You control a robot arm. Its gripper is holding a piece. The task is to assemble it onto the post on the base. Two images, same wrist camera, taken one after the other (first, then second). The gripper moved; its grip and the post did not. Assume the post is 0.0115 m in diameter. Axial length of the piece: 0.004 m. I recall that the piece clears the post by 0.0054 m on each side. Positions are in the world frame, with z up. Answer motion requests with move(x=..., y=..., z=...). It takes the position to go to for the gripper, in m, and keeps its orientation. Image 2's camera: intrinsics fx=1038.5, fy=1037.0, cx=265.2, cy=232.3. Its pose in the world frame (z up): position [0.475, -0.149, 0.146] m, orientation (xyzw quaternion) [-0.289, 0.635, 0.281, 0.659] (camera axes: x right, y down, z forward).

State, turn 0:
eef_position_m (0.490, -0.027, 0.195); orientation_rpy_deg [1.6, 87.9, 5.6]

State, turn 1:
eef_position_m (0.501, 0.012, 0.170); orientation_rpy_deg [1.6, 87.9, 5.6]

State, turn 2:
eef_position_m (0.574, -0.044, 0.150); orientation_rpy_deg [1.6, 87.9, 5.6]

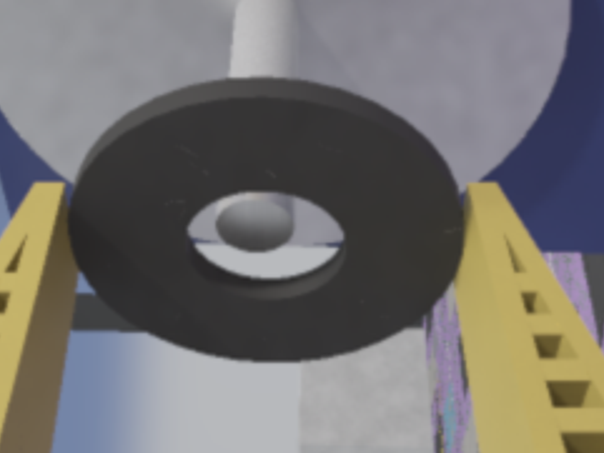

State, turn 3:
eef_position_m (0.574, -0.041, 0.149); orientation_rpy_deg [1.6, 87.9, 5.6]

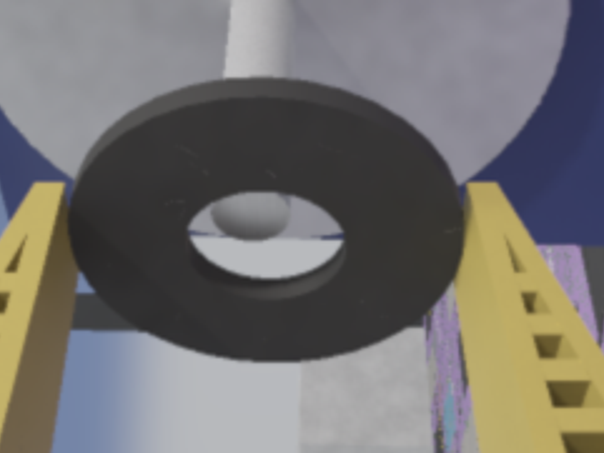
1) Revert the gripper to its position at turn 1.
move(x=0.501, y=0.012, z=0.170)
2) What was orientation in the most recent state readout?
[1.6, 87.9, 5.6]
